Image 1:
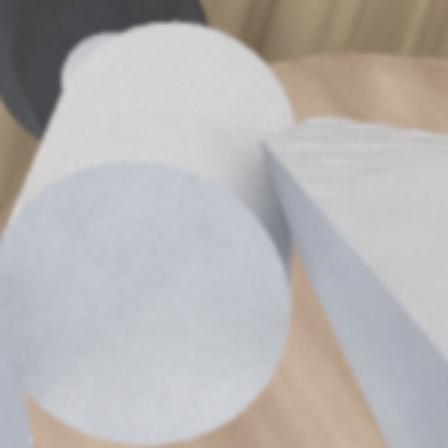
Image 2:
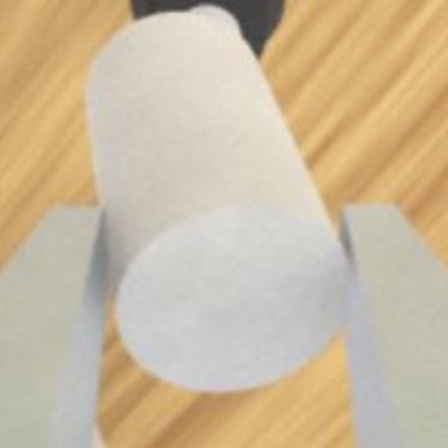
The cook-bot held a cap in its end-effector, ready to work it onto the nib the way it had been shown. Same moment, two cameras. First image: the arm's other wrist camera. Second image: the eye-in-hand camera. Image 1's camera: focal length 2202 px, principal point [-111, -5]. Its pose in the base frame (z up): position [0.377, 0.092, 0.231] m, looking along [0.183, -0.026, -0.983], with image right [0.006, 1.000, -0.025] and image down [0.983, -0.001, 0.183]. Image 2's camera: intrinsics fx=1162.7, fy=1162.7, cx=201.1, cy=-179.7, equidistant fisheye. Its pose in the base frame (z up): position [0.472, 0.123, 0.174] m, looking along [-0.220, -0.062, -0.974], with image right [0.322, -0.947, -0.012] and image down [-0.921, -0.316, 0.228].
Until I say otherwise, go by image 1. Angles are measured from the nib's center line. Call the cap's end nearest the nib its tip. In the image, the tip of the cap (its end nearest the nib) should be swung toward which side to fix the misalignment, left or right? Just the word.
left

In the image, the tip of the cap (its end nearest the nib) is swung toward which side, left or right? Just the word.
right

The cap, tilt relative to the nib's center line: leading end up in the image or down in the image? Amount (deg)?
Up, 2.3°

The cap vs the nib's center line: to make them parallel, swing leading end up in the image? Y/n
No

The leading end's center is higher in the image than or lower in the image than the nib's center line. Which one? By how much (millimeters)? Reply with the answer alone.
Lower, 1 mm
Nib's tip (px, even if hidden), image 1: [116, 101]
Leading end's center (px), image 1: [174, 138]
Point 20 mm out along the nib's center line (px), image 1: [137, 164]
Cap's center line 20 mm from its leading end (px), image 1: [156, 220]
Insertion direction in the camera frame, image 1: [0.03, -0.18, 0.98]
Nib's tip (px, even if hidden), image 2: [206, 65]
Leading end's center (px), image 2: [173, 91]
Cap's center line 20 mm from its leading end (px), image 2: [202, 193]
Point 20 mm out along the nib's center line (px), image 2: [204, 152]
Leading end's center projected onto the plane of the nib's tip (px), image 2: [176, 51]
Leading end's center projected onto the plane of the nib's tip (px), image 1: [161, 107]
